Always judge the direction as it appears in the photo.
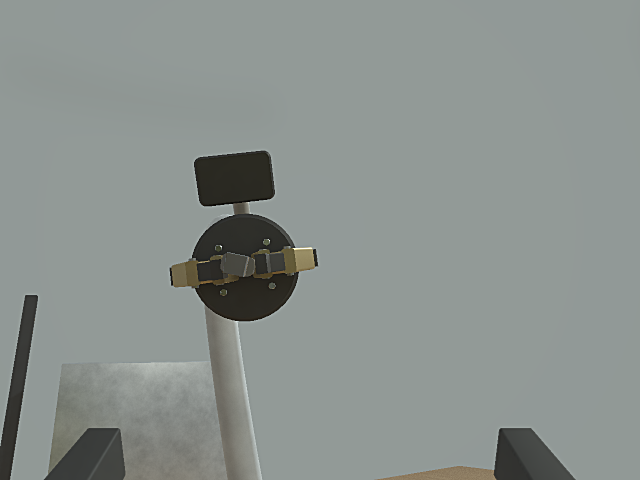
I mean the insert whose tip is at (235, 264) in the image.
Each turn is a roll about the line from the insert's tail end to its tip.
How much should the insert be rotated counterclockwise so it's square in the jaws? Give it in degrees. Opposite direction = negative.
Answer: 19
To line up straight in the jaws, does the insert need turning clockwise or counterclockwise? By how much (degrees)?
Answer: counterclockwise, 19°
